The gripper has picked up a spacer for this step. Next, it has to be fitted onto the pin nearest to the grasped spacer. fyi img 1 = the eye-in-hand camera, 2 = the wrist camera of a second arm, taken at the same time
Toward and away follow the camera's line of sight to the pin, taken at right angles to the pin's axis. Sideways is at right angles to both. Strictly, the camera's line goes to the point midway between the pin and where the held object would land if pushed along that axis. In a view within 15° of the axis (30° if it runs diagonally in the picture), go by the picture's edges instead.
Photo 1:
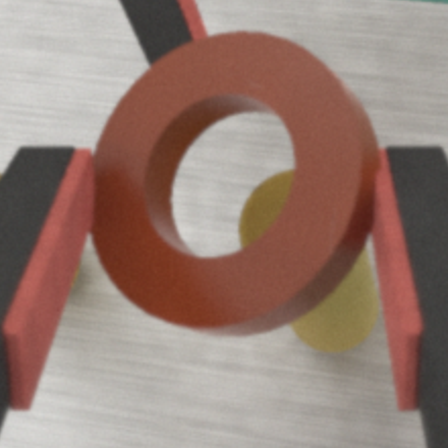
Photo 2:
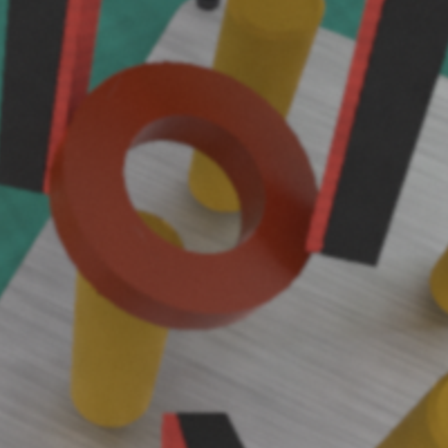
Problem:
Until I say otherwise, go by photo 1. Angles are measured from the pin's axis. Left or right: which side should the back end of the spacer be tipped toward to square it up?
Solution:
Right
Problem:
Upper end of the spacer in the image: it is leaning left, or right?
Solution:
left
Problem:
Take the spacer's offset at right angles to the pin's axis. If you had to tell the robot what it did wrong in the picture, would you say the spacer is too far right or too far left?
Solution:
I'd say it's too far left.
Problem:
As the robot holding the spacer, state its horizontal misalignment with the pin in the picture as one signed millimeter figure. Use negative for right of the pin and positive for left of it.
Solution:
+4.5 mm
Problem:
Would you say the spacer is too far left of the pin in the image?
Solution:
Yes
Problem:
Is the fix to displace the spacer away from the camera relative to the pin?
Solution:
No
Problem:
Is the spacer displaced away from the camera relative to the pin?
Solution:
Yes
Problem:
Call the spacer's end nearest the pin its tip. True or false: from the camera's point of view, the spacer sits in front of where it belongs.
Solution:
False
